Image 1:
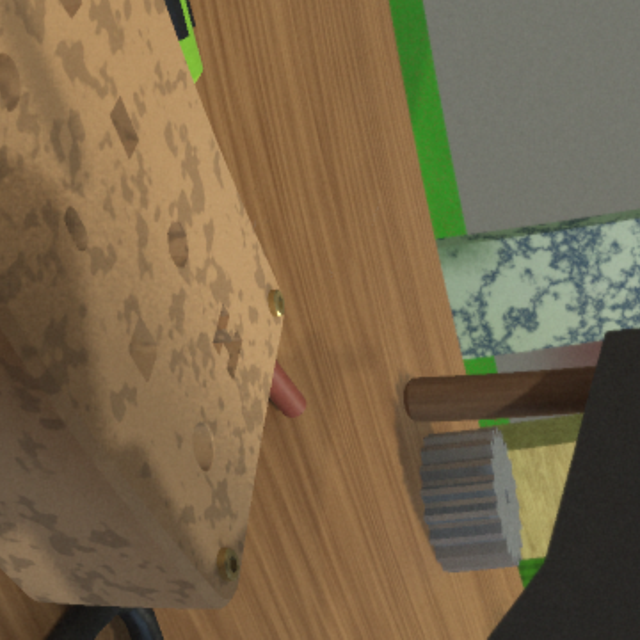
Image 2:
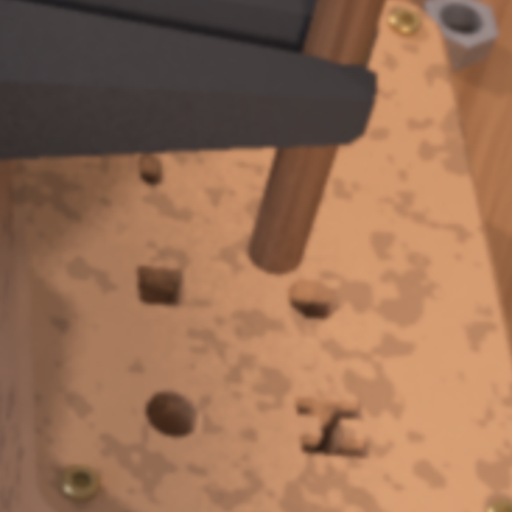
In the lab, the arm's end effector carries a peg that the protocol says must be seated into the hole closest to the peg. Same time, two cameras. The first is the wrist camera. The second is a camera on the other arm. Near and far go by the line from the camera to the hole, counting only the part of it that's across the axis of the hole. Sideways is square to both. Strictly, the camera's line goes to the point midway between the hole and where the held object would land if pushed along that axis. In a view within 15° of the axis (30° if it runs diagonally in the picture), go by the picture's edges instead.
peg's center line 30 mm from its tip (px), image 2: (343, 27)
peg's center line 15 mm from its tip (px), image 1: (540, 393)
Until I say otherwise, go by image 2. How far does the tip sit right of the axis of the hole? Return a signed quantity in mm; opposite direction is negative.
+2.6
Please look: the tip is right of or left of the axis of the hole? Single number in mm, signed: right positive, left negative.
+2.6
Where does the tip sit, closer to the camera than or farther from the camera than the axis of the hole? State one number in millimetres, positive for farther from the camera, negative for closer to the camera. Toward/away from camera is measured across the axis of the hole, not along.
+2.7
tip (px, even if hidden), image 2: (273, 258)
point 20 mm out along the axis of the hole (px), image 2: (223, 299)
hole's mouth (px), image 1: (204, 446)
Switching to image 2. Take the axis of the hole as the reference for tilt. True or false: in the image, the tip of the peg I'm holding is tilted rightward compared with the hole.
True
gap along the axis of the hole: 25.0 mm
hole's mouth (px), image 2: (172, 414)
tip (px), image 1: (408, 400)
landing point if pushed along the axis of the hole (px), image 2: (204, 405)
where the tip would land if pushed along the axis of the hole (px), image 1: (204, 416)
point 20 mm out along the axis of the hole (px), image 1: (367, 436)
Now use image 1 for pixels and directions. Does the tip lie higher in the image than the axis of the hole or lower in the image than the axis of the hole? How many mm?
higher, 3.6 mm
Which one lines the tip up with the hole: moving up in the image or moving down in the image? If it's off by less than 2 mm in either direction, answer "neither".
down
